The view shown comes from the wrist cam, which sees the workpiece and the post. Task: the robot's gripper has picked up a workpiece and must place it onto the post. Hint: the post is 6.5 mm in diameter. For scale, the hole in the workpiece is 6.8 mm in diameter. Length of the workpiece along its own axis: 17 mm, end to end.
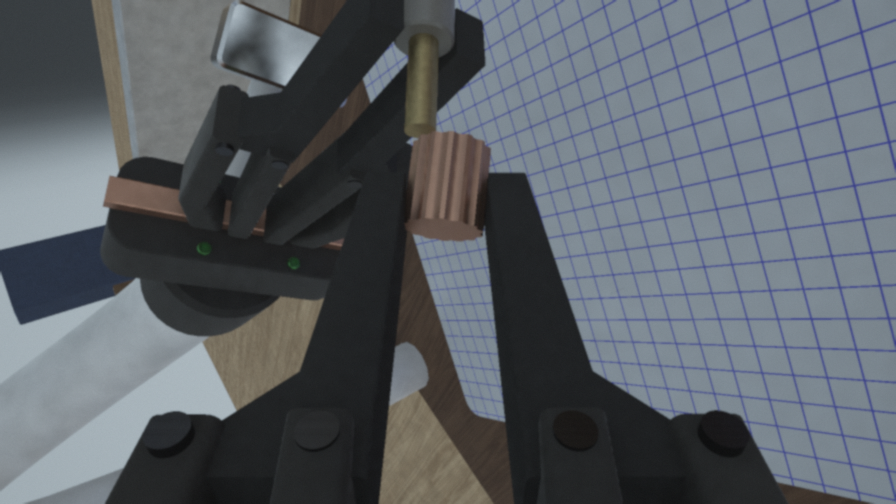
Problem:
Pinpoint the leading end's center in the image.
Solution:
(452, 148)

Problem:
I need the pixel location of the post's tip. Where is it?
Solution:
(420, 131)

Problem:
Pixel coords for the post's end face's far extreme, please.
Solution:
(420, 138)

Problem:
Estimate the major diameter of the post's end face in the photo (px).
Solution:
32

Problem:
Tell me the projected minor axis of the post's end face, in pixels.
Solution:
15

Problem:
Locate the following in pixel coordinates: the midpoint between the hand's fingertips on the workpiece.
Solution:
(446, 201)

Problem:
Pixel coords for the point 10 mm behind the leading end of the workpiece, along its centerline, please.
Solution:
(446, 195)

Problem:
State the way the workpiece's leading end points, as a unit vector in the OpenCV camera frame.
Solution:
[0.11, -0.96, 0.25]

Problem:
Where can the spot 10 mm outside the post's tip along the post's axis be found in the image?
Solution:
(418, 176)

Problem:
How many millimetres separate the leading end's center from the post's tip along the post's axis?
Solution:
3.8 mm

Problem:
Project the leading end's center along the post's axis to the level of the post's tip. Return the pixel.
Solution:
(452, 131)

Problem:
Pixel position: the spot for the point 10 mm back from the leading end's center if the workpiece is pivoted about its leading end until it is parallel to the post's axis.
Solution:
(451, 194)

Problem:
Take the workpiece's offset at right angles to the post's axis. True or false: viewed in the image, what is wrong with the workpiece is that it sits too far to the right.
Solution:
True

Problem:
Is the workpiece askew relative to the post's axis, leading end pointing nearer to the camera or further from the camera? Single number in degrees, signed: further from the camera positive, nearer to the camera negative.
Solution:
-2

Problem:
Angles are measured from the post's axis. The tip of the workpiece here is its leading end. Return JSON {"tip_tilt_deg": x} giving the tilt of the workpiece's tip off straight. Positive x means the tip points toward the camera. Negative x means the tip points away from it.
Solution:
{"tip_tilt_deg": 2}

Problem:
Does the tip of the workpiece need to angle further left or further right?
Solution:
Further left

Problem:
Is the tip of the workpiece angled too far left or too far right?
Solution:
Too far right
